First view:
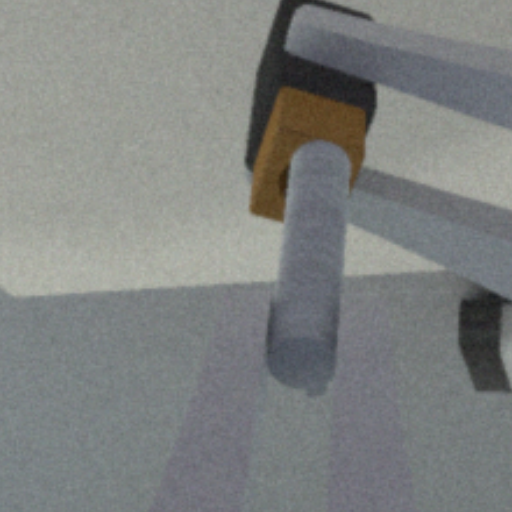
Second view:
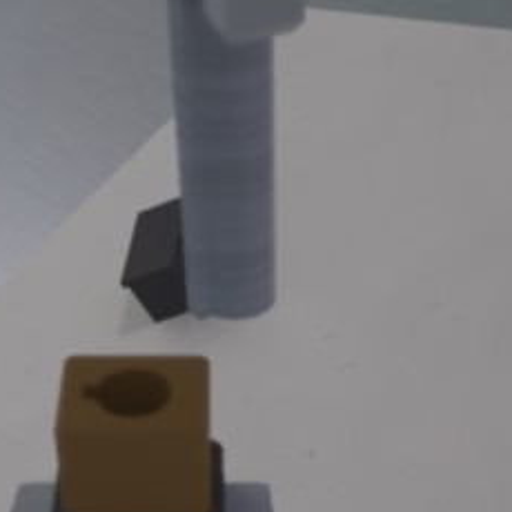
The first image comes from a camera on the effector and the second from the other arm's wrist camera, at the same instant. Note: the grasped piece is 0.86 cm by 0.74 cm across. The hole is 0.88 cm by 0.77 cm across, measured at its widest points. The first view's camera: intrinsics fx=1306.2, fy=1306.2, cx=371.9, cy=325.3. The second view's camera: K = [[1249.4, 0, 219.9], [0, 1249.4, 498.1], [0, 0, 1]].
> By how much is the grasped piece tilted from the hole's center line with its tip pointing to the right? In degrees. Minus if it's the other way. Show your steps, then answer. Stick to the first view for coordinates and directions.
Tip at (320, 165)
30 mm back along its center line: (305, 323)
If it were straight, that would be at (312, 317)
The difference has a component of 6.5 px to the left
At about 9.26 px/mm, that's 6.5 / 9.26 = 0.7 mm
Its back end leans asin(0.7 / 30) = 1° that way, so its tip points to the right
=> 1

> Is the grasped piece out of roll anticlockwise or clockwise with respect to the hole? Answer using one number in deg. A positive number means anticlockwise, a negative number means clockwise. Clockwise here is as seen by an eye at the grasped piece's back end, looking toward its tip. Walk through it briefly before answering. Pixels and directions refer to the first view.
Across its tip, its midline runs from (293, 172) to (348, 158)
Matched to the hole, that would run from (292, 157) to (348, 174)
So it's rolled about 37° anticlockwise
=> 37

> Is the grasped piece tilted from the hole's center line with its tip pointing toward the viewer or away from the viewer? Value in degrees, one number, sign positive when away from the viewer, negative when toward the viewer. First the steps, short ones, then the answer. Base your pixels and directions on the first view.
Tip at (320, 165)
30 mm back along its center line: (305, 323)
If it were straight, that would be at (312, 317)
The difference has a component of 7.4 px away from the viewer
At about 7.14 px/mm, that's 7.4 / 7.14 = 1.0 mm
Its back end leans asin(1.0 / 30) = 2° that way, so its tip points toward the viewer
=> -2

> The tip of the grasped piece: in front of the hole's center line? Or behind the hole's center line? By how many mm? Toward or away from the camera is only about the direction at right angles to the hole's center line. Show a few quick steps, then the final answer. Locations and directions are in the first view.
The first view: tip at (320, 165), hole at (306, 184)
The second view: tip at (236, 297), hole at (133, 391)
Let g be the gap along the axis, d the offset away from the first view's camera, and s the offset to the right in the first view
s ≈ 1.7 mm
In the first view it looks -2.4 mm out along the axis: 0.55 g + 0.83 d - 0.01 s = -2.4
In the second view it looks 8.3 mm out along the axis: 0.78 g - 0.1 d - 0.62 s = 8.3
Solving: g = 10.7 mm, d = -10.0 mm
=> In front, 10.0 mm
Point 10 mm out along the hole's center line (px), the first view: (303, 226)
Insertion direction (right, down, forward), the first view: [0.00, -0.64, 0.77]
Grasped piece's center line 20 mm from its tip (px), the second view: (229, 94)
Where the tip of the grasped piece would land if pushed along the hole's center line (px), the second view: (235, 386)
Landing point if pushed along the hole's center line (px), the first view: (323, 121)
